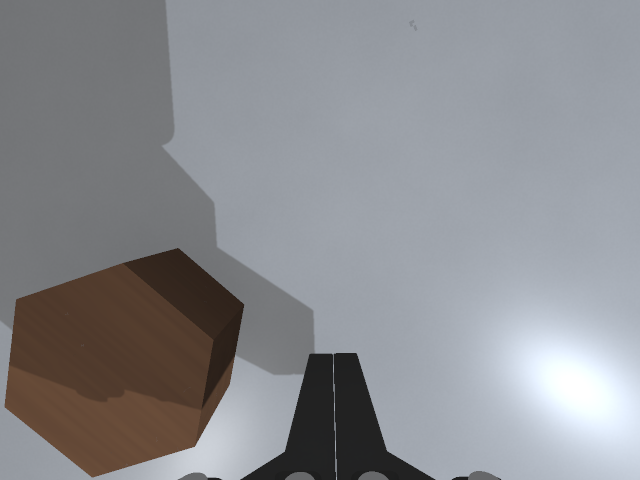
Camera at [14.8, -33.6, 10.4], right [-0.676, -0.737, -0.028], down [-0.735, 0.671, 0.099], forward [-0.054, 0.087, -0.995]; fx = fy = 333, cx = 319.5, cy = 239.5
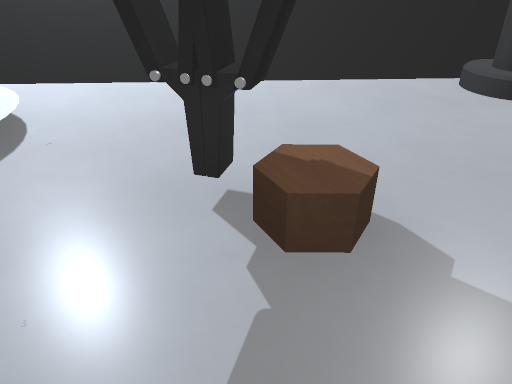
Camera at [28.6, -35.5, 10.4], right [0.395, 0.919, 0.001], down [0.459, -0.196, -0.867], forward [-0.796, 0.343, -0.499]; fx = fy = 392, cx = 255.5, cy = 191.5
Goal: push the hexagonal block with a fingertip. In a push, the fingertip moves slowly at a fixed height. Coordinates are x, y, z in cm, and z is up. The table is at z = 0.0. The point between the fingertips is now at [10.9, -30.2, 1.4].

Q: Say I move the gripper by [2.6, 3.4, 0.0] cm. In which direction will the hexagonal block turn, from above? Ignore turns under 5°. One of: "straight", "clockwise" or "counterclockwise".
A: clockwise

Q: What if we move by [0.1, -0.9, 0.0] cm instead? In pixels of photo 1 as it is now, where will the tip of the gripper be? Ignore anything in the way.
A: [355, 366]

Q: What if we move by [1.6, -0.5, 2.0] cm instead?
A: [301, 372]
